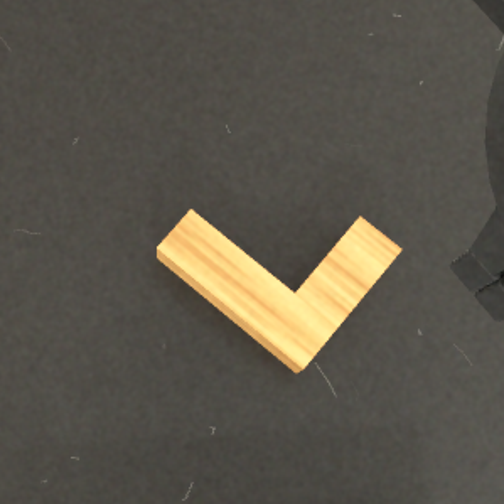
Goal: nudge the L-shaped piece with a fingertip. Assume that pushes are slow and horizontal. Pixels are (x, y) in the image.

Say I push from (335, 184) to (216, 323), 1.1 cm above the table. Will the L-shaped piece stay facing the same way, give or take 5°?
No.
